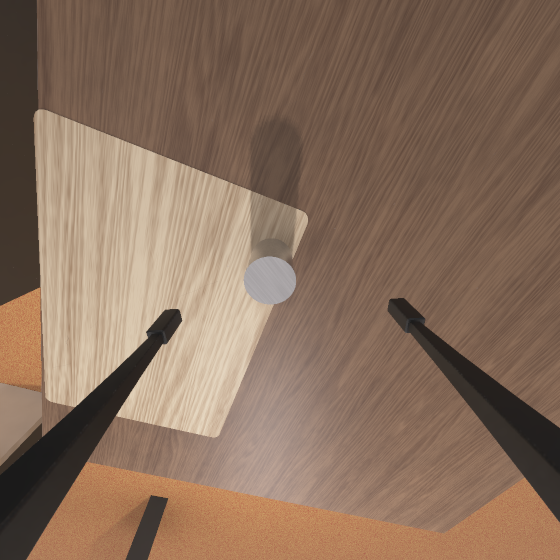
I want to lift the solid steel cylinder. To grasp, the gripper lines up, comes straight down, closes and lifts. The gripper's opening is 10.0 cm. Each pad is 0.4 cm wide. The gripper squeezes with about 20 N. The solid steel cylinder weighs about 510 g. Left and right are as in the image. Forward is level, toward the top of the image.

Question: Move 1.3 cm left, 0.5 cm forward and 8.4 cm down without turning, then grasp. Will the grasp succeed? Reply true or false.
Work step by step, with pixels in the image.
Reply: Open fingertips: (203, 253) and (326, 247)
Their height above the table: 3.2 cm
Way in: clear.
The fingers overlap it by 2.2 cm from their tips.
They meet a corner or a slope.
That's too steep for friction to hold.
Answer: false

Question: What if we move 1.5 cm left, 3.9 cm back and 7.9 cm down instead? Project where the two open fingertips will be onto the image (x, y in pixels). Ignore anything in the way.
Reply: (206, 303) and (322, 297)

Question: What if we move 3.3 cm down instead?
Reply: (201, 285) and (364, 277)

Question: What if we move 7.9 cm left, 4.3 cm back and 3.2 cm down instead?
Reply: (93, 342) and (239, 336)

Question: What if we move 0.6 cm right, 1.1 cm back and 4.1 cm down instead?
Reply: (216, 295) and (366, 288)
